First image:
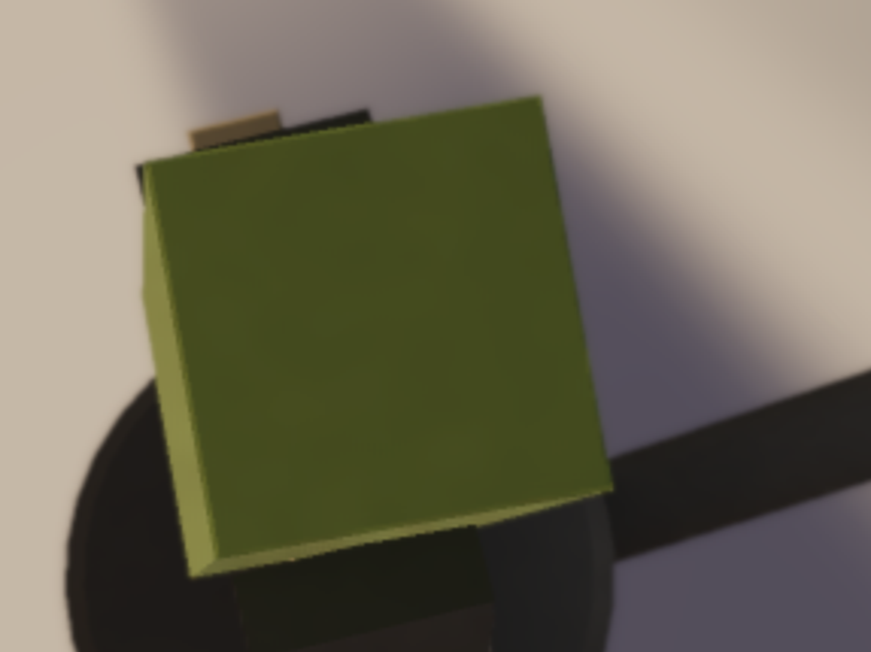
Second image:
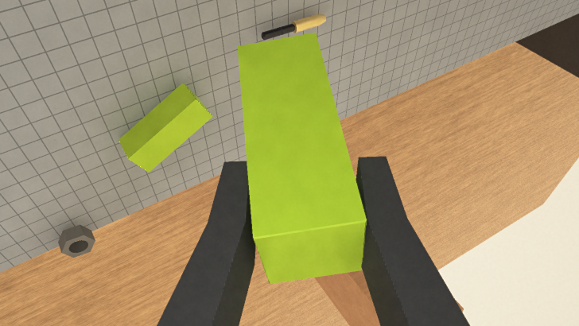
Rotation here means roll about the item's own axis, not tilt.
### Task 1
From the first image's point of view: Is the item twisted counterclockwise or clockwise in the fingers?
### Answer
Clockwise

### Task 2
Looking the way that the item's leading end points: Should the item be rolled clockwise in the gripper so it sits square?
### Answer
Yes
